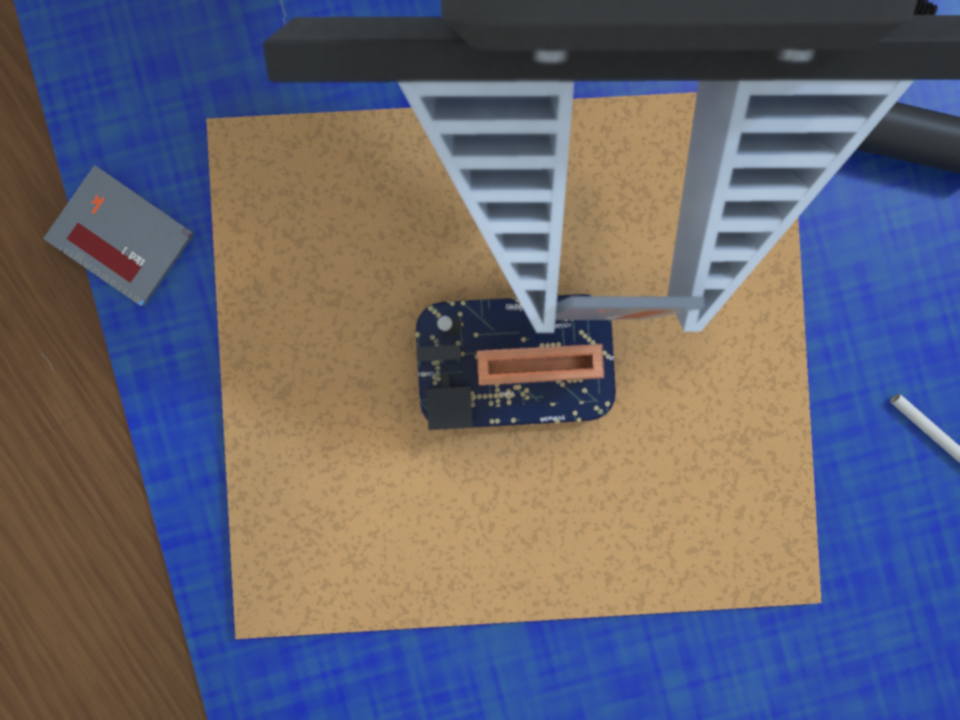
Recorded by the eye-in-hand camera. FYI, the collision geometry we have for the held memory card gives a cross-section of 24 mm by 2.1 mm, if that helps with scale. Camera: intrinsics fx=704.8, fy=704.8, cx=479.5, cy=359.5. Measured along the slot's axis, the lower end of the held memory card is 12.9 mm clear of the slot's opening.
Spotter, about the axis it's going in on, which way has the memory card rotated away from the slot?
Clockwise

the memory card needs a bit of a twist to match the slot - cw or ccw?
ccw

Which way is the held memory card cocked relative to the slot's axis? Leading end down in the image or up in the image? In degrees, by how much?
0°

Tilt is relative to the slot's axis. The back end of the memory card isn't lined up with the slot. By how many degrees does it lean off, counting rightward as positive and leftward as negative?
+5°

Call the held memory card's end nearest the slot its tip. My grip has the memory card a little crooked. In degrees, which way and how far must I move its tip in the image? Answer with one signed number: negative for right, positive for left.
-5°

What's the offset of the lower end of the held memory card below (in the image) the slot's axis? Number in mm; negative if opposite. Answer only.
-10.9
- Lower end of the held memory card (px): [591, 315]
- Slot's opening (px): [540, 364]
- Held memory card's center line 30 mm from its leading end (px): [635, 303]
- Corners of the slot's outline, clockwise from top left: [488, 360], [593, 354], [593, 368], [488, 374]
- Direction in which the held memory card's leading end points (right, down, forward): [-0.10, 0.01, 0.99]
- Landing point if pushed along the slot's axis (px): [582, 319]
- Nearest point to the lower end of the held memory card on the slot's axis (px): [546, 364]
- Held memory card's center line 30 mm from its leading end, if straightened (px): [620, 303]
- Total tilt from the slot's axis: 5°
